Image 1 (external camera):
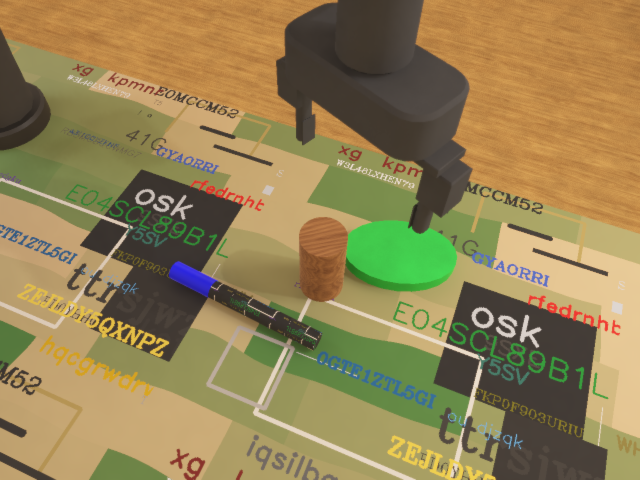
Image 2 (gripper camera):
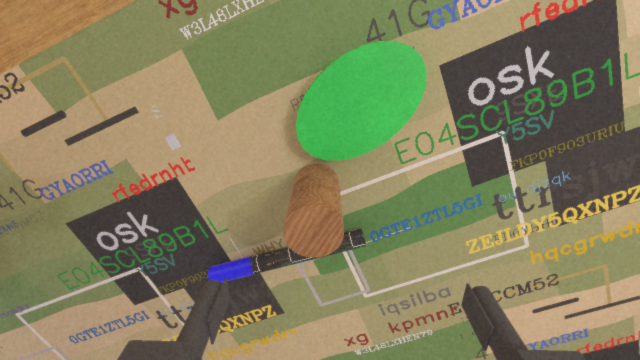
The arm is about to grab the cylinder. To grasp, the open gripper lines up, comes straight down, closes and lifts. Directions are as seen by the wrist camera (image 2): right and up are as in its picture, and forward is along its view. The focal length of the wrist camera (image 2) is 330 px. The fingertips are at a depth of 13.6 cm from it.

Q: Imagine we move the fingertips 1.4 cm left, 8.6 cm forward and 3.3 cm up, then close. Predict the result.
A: It's held firmly, and lifts cleanly.

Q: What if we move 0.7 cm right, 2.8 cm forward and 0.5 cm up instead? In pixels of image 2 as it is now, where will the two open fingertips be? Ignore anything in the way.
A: (258, 261) and (453, 265)

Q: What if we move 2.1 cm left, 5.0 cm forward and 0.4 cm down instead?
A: (216, 266) and (387, 270)
